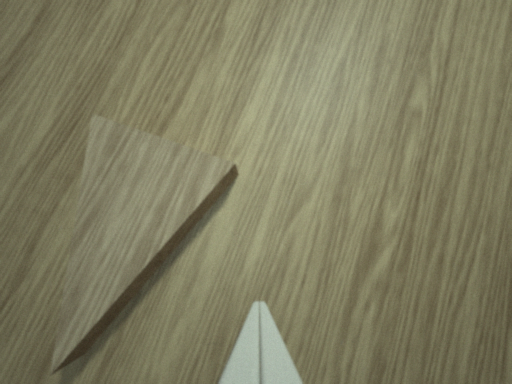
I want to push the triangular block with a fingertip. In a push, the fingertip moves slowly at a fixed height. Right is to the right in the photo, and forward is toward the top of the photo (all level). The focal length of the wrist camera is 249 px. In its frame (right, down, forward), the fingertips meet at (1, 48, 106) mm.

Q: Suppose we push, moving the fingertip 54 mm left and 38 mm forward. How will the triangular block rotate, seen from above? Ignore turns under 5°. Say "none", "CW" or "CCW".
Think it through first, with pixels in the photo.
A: The push goes from (259, 304) to (141, 215).
In the photo, it goes mostly left.
The center of mass is at (139, 210). Projected to the push's height, it's at (134, 208).
The push's line passes through the center of mass.
Pushing left, through the center of mass, slides it with almost no turn.
Answer: none

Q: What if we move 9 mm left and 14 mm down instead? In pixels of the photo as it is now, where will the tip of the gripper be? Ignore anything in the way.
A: (240, 297)

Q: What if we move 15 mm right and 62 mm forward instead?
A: (290, 166)

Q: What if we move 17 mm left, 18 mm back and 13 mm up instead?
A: (211, 364)
